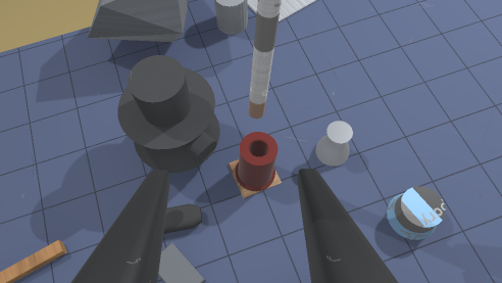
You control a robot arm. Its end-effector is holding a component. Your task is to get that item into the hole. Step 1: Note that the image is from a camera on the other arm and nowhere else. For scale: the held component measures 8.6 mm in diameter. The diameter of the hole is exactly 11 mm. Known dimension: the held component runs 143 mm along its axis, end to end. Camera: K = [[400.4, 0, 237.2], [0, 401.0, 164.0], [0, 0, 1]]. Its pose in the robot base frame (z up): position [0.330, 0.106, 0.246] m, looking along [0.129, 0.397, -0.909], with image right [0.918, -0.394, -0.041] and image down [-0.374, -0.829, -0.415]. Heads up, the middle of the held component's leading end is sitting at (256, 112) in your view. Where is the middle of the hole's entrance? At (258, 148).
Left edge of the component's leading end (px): (250, 112)
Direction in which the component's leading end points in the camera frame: [-0.03, 0.44, 0.90]
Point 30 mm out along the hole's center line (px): (262, 120)
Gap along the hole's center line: 2.94 cm
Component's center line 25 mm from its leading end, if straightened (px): (259, 83)
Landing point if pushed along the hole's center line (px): (252, 140)
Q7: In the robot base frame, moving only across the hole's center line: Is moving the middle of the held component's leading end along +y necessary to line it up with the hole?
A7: No
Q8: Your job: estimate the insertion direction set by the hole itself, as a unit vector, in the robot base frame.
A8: [-0.07, 0.00, -1.00]
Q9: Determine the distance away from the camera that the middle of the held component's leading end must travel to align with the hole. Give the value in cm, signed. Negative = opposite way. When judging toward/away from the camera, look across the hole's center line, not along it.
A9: -0.48
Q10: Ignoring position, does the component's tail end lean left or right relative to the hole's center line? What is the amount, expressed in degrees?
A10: 0°
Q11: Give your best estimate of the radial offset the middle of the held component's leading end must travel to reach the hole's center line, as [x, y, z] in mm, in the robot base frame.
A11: [1.0, -6.2, -0.1]
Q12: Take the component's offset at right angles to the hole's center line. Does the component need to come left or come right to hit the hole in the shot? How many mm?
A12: Right, 4.1 mm
